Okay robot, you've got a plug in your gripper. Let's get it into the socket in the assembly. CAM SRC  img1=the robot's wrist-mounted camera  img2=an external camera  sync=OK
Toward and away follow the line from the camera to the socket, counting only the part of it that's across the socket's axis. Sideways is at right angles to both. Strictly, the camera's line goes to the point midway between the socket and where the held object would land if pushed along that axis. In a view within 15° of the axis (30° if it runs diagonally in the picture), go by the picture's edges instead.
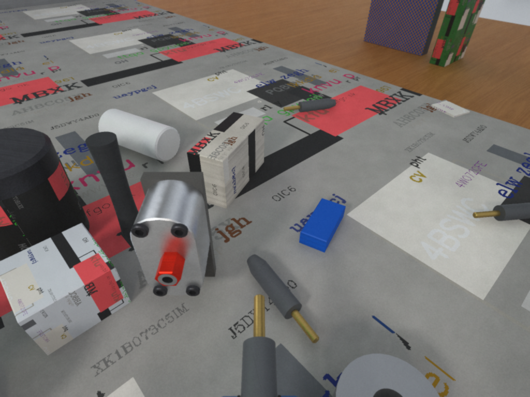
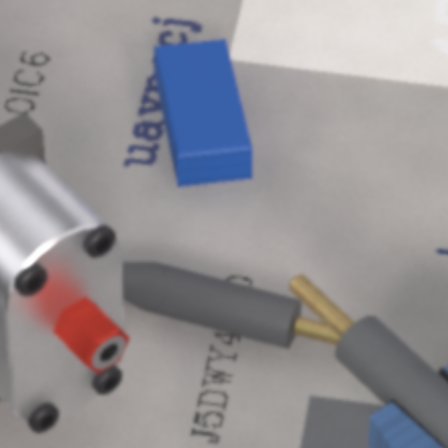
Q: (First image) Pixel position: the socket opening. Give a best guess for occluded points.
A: [167, 279]
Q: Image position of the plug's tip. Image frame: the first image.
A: [259, 296]
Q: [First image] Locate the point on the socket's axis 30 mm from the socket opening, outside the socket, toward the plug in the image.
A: [147, 356]
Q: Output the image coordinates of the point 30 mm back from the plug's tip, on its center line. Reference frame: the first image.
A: [259, 383]
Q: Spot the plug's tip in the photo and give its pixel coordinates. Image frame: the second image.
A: [294, 280]
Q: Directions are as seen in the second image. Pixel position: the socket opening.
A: [108, 352]
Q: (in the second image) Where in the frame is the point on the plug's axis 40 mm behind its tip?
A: [437, 413]
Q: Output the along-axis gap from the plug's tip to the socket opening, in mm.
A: 9 mm
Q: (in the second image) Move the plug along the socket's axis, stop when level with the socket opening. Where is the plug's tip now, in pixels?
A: [263, 251]
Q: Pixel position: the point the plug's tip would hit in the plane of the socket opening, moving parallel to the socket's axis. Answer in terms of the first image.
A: [259, 275]
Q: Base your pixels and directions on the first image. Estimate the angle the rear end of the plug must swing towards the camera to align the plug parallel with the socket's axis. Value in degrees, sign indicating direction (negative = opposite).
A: 0
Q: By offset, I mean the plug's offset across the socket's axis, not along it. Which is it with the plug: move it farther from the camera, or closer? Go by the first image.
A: Move it farther from the camera, 9 mm.
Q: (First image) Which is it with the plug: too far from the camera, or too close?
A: Too close to the camera, 9 mm.
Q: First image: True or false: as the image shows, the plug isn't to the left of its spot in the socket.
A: True
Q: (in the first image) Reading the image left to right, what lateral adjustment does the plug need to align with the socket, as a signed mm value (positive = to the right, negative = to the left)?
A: -35 mm
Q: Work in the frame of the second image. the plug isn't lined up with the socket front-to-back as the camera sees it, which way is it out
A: back, away from the camera
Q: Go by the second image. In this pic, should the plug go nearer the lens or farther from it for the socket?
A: Nearer
